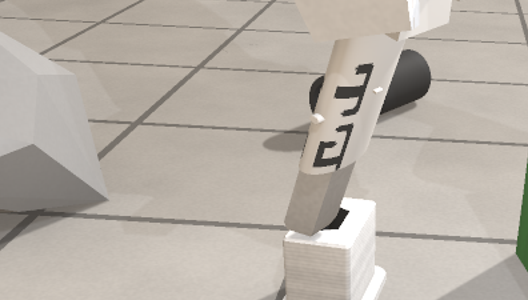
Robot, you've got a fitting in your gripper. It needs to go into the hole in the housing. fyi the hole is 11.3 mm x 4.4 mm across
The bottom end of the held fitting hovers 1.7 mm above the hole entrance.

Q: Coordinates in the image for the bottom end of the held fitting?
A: [312, 224]
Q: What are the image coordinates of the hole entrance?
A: [331, 218]
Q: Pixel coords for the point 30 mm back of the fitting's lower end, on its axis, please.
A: [370, 43]
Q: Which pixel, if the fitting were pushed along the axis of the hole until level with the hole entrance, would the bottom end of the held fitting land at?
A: [312, 234]
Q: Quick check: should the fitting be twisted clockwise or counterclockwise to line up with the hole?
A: counterclockwise
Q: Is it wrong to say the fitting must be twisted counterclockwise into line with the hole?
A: No
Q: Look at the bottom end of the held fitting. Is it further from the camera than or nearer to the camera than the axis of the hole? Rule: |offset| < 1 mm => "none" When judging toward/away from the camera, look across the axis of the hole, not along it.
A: nearer
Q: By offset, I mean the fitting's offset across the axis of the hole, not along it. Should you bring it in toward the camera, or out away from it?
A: Out away from it
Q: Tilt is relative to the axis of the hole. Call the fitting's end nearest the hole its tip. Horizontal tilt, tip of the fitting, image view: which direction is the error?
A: Left
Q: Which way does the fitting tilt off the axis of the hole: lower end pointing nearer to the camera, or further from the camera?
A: further
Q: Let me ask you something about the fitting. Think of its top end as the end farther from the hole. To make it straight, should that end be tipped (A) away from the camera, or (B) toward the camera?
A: A
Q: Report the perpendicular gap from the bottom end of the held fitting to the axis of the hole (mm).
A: 6.6 mm
